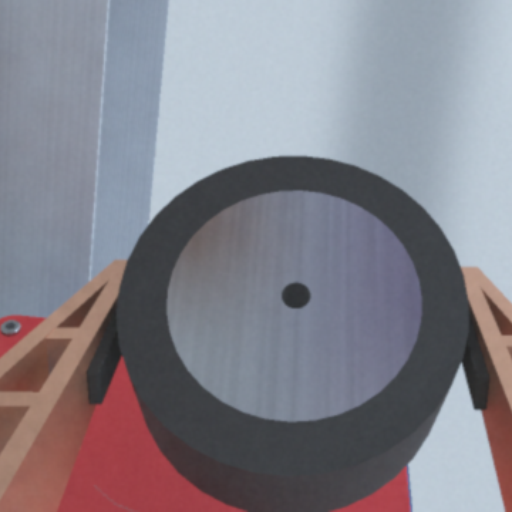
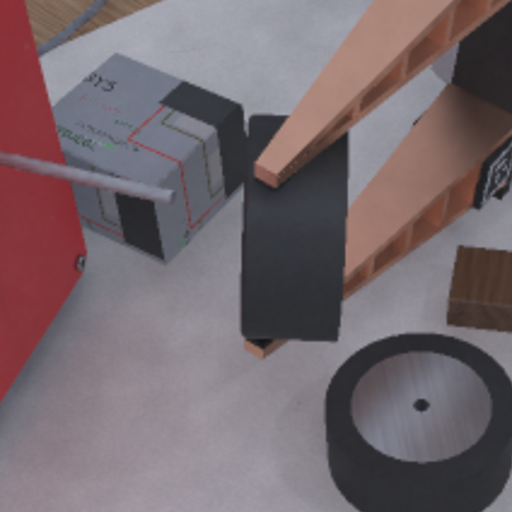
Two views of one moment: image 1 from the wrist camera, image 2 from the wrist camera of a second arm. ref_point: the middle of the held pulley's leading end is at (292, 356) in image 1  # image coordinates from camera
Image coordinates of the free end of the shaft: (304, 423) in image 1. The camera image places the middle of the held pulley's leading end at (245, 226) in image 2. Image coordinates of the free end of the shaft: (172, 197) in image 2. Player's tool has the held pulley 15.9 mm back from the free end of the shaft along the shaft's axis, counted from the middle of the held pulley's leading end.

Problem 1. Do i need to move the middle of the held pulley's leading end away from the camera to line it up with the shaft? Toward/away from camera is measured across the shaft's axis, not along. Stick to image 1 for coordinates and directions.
Yes
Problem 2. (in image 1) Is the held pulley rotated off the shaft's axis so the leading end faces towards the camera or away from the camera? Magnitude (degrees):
Away, 20 degrees
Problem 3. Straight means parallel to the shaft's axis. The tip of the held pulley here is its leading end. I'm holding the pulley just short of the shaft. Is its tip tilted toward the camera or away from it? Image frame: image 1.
Away from the camera.
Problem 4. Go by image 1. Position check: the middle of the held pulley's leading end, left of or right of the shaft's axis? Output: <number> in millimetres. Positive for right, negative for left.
-4
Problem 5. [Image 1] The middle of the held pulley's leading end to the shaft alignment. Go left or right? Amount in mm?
Right, 4 mm
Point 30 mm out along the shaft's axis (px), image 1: (332, 291)
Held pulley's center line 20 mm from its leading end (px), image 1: (296, 296)
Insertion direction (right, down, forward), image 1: [-0.17, 0.82, 0.55]
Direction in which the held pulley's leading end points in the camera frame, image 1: [-0.08, 0.60, 0.80]
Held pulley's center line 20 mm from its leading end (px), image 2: (340, 231)
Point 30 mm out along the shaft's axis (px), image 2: (306, 228)
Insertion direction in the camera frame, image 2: [-0.95, -0.24, 0.20]
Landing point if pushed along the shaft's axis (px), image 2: (175, 210)
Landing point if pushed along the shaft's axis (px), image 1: (280, 422)
